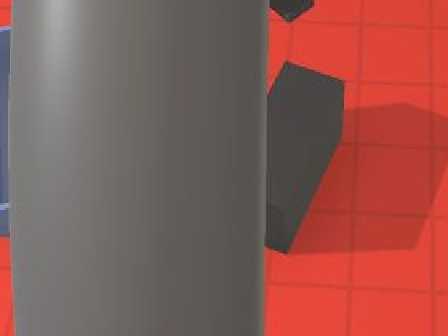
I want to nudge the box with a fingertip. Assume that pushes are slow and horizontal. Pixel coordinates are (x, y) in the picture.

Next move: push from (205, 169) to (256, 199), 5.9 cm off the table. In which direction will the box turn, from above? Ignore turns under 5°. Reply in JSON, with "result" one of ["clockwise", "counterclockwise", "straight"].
{"result": "counterclockwise"}
